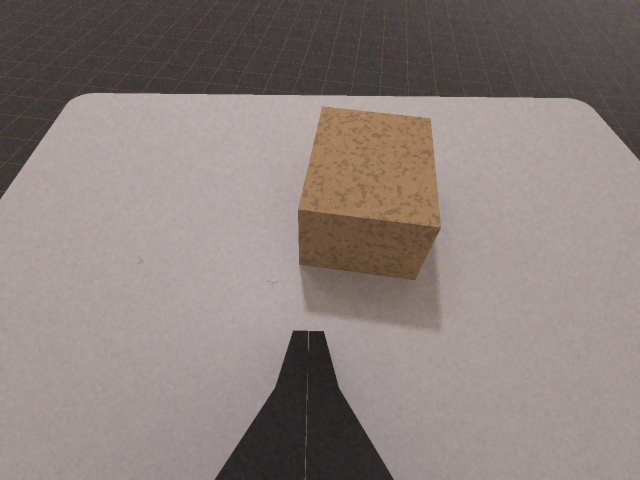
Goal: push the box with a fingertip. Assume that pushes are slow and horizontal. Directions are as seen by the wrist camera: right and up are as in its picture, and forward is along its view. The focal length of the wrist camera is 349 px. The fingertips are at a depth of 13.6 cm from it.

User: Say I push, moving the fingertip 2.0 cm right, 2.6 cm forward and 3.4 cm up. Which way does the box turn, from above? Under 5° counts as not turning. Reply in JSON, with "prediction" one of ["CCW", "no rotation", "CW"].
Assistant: {"prediction": "no rotation"}
